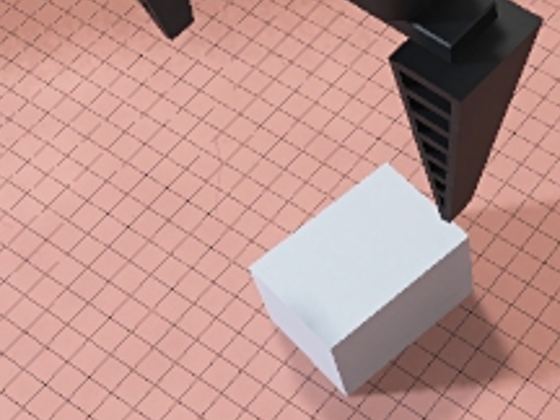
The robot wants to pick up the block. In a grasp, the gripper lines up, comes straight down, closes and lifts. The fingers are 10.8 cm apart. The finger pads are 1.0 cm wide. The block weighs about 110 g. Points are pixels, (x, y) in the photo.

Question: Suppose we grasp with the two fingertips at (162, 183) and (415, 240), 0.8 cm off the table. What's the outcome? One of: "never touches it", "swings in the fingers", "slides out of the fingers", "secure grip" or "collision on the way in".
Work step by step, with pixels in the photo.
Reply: Way in: a finger hits the block at (412, 206).
Answer: collision on the way in
